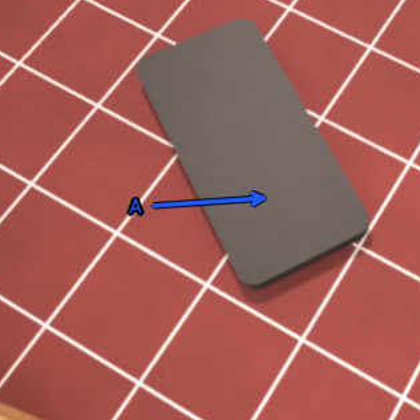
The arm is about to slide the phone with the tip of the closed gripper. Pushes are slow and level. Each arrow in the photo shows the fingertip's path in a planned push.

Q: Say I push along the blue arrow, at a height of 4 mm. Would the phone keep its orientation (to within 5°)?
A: No.
